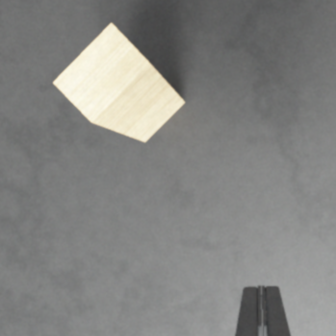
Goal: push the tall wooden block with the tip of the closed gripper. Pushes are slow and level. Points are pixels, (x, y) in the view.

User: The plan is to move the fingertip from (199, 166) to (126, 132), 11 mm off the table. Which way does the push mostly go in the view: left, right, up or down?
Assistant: left

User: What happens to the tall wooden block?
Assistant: It slides, and turns clockwise by about 25° (seen from above).
